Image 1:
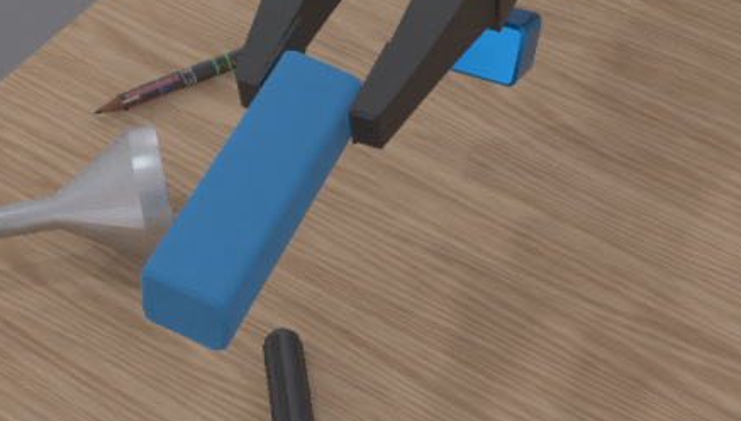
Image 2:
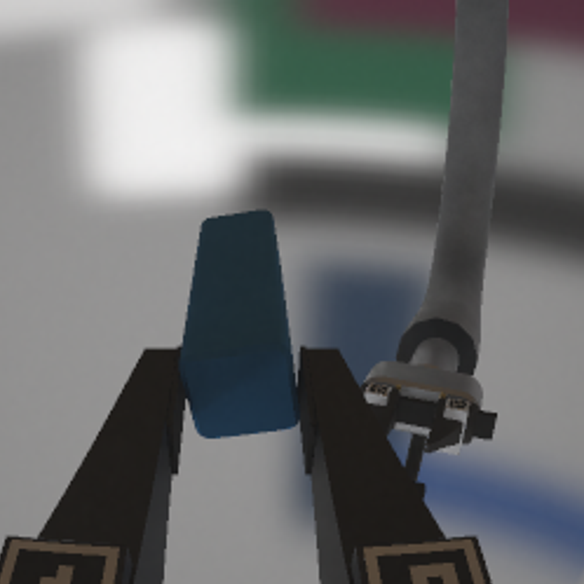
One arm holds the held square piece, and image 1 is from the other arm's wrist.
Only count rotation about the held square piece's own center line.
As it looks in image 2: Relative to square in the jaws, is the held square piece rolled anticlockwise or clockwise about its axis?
anticlockwise

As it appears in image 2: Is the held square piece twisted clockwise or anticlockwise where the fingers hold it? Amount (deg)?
9° anticlockwise
